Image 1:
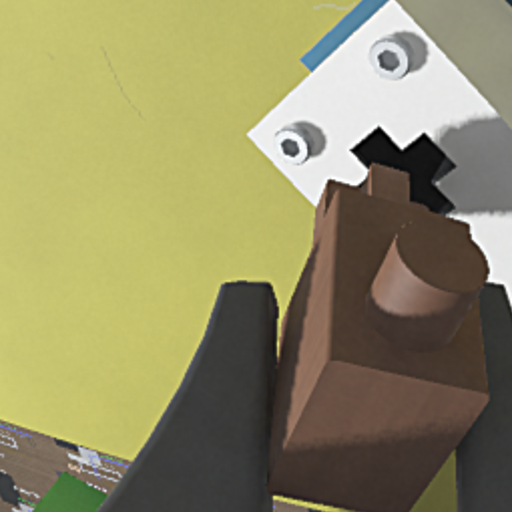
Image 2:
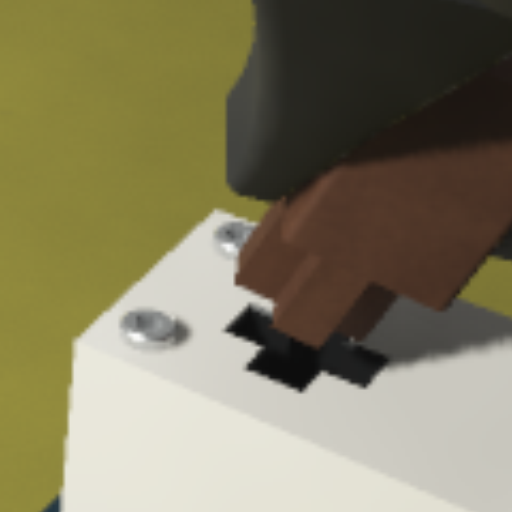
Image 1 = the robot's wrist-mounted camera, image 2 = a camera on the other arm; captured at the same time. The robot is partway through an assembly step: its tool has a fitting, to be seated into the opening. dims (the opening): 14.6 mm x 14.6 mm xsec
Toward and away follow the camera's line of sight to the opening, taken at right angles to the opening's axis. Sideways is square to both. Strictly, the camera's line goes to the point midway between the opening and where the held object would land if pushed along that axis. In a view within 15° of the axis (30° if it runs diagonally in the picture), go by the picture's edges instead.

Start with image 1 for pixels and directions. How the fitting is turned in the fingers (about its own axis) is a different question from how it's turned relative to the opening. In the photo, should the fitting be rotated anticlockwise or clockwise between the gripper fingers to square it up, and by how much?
It should be rotated 20° anticlockwise between the fingers.
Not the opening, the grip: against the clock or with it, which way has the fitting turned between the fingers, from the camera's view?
with
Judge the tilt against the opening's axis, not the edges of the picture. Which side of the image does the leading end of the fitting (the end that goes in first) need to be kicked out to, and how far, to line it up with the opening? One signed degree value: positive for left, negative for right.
-21°
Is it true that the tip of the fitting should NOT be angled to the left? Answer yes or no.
yes
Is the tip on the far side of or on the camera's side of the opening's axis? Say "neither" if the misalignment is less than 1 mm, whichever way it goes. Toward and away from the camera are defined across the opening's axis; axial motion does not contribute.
far side
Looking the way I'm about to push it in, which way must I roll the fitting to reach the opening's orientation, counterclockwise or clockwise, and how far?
Clockwise, 22°.
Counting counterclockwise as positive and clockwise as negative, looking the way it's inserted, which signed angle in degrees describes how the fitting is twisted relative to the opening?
22°
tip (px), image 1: [372, 205]
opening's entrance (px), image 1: [402, 178]
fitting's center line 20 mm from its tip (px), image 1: [370, 316]
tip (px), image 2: [297, 299]
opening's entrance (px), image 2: [306, 344]
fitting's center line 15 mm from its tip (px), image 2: [372, 198]
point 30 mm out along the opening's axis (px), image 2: [343, 106]
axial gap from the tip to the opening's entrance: 6.7 mm
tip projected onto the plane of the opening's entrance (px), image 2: [289, 349]
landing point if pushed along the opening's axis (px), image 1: [389, 181]
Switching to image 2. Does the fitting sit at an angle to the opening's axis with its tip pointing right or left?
left
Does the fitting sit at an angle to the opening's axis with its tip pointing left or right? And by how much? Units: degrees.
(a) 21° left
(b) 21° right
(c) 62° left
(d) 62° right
a
